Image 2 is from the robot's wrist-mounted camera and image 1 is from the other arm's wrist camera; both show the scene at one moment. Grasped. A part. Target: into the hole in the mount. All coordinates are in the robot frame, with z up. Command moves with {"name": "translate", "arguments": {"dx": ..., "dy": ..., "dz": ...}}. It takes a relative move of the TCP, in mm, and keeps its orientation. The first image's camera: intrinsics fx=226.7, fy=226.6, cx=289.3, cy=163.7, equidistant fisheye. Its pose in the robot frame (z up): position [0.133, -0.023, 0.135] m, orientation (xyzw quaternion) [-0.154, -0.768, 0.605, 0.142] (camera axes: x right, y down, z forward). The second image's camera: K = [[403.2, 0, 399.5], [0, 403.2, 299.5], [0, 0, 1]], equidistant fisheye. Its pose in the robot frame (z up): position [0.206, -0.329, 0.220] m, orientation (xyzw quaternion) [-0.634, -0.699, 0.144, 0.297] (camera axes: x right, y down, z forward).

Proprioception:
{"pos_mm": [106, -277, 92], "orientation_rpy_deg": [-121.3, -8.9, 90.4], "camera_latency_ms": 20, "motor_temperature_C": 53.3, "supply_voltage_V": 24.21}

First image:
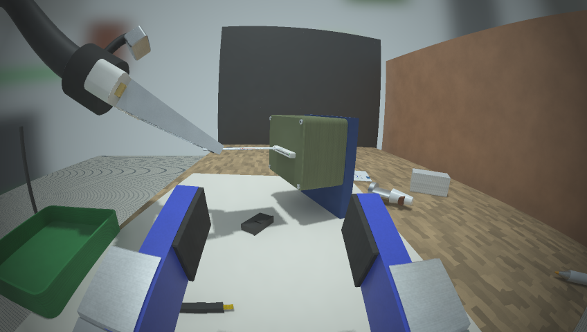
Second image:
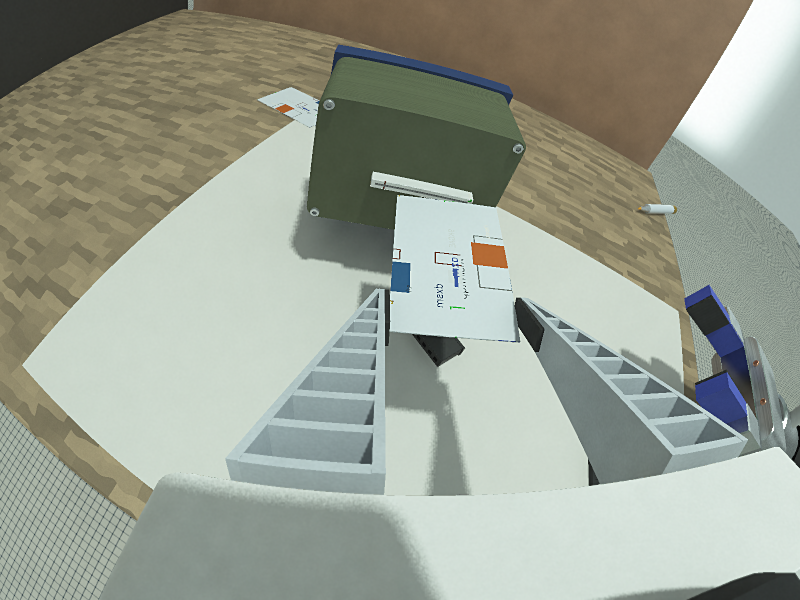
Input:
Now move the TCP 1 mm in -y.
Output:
{"name": "translate", "arguments": {"dx": 0, "dy": -1, "dz": 0}}

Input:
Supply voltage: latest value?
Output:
24.21 V
